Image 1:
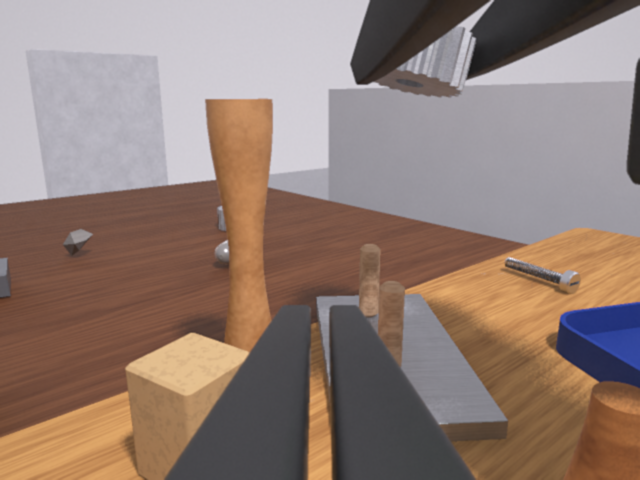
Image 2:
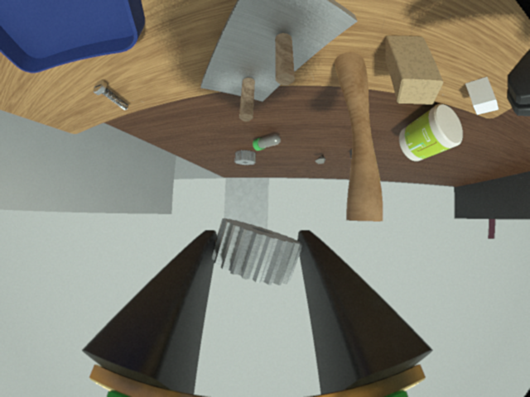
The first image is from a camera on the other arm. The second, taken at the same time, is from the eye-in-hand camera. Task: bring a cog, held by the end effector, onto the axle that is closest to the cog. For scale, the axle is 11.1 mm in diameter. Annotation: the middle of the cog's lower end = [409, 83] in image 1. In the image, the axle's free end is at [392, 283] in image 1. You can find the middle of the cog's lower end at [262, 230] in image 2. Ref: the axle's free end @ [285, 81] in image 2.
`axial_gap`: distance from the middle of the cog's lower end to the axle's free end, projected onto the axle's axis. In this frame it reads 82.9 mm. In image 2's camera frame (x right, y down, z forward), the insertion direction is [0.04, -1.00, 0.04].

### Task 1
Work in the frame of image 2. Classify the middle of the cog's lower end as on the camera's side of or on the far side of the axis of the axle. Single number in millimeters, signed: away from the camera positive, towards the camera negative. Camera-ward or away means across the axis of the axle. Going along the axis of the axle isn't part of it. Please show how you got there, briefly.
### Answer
Image 2: leading end at [262, 230], axle at [285, 81]
Image 1: leading end at [409, 83], axle at [392, 283]
Let g be the gap along the axis, d the offset away from image 2's camera, and s the offset to the right in image 2
s ≈ -10.2 mm
In image 2 it looks 69.6 mm out along the axis: 0.8 g + 0.6 d + 0.03 s = 69.6
In image 1 it looks 3.8 mm across the axis (right is positive): -0.67 d - 0.75 s = 3.8
Solving: g = 83.1 mm, d = 5.7 mm
Final answer: 5.7
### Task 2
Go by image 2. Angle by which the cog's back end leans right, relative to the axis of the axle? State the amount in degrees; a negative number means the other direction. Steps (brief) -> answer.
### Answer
Leading end at [262, 230]
20 mm back along its center line: [251, 266]
If it were straight, that would be at [261, 268]
The difference has a component of 10.1 px left
At about 1.91 px/mm, that's 10.1 / 1.91 = 5.3 mm
Its back end leans asin(5.3 / 20) = 15° that way, so its leading end points right
Final answer: -15
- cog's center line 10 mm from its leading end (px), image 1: [415, 58]
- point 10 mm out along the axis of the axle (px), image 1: [393, 261]
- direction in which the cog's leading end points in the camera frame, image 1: [-0.22, 0.97, 0.13]
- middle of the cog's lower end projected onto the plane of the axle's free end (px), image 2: [267, 87]
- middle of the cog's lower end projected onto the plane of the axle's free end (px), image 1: [401, 275]
